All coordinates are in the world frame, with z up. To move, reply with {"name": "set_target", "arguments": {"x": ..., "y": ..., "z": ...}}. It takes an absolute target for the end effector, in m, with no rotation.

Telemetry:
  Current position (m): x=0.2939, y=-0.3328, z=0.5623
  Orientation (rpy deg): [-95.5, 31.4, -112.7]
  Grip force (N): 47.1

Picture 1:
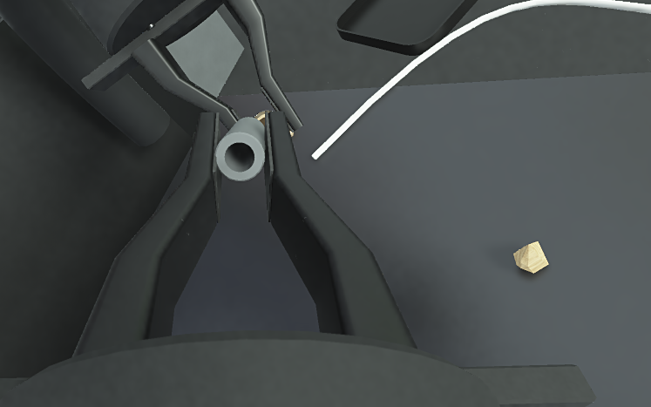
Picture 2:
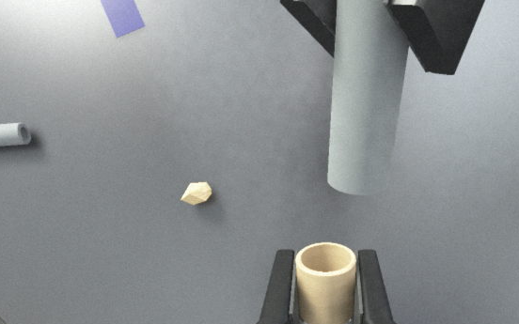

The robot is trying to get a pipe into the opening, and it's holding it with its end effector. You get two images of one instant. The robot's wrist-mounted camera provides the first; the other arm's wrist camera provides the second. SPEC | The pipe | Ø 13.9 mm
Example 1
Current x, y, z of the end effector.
x=0.2939, y=-0.3328, z=0.5623

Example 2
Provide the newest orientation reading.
[-95.5, 31.4, -112.7]

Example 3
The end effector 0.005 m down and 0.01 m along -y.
{"name": "set_target", "arguments": {"x": 0.2939, "y": -0.3428, "z": 0.5573}}
